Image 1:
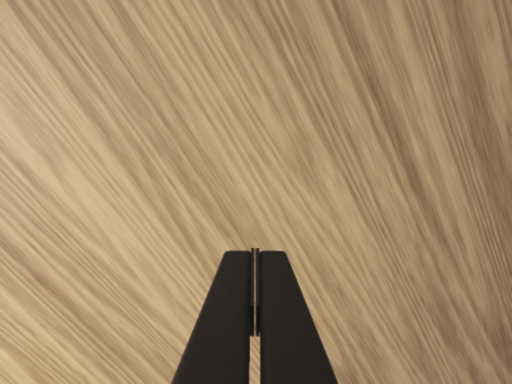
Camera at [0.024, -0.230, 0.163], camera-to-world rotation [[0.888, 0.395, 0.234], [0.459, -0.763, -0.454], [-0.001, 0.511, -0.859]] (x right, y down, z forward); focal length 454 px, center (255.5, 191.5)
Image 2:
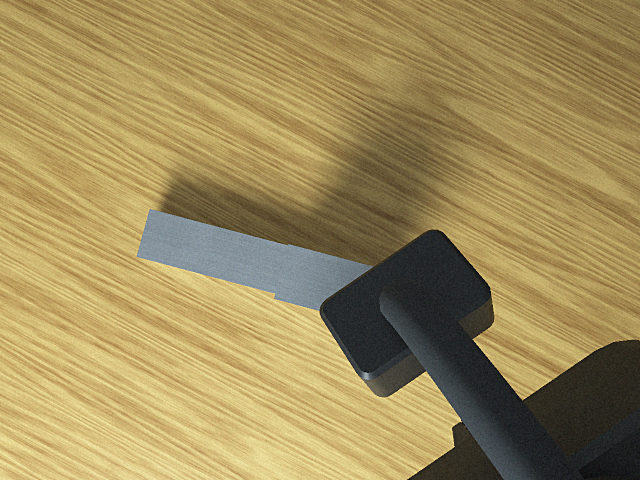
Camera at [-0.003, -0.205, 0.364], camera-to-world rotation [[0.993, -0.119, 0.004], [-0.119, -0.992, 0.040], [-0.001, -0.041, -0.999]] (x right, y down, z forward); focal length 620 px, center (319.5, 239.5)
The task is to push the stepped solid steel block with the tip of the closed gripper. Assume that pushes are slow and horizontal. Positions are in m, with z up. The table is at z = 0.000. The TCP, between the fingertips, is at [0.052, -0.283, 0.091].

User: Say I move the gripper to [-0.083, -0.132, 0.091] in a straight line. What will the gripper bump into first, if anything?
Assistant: Nothing
